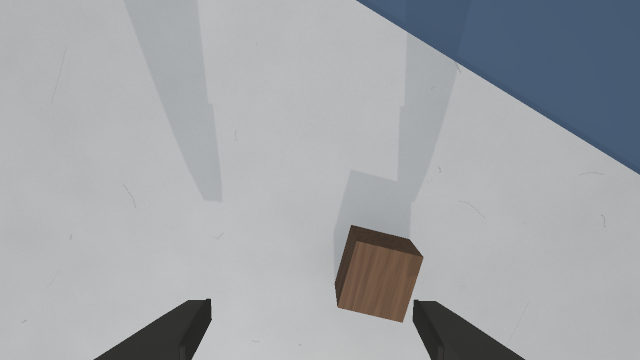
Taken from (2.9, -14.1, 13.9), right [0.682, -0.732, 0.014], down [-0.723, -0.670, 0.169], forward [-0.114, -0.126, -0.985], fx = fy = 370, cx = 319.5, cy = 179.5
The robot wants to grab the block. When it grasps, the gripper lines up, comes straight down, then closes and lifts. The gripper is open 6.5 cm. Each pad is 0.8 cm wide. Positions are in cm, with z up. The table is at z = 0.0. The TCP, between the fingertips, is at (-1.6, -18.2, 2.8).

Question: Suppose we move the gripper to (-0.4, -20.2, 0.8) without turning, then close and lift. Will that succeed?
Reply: Yes.

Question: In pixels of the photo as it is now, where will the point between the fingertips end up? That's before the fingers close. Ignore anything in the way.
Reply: (371, 291)

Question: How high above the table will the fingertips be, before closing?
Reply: 0.8 cm
